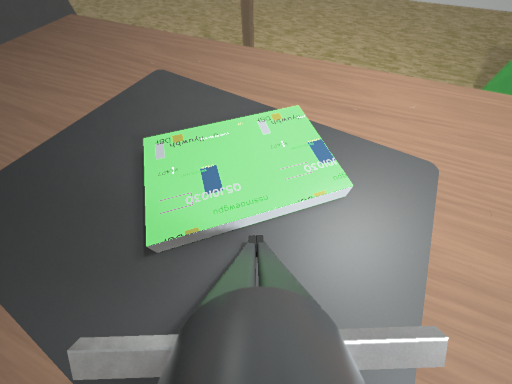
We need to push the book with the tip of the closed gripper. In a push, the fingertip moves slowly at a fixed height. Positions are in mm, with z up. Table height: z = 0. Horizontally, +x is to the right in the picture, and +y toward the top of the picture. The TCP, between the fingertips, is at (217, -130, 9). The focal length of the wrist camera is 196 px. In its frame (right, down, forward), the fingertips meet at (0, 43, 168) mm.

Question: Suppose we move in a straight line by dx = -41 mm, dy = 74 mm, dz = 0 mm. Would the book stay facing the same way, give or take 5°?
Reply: No
